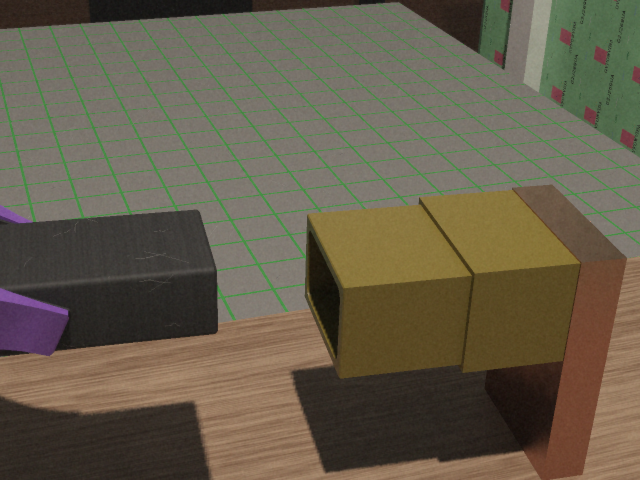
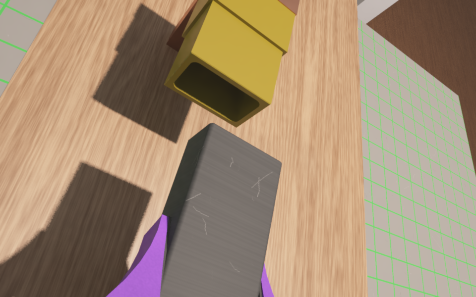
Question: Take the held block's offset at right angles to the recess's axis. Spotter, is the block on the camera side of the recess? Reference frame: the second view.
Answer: Yes

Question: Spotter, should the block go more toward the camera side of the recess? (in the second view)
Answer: No

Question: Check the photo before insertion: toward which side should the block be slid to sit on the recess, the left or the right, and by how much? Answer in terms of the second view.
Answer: The left, 17.3 mm
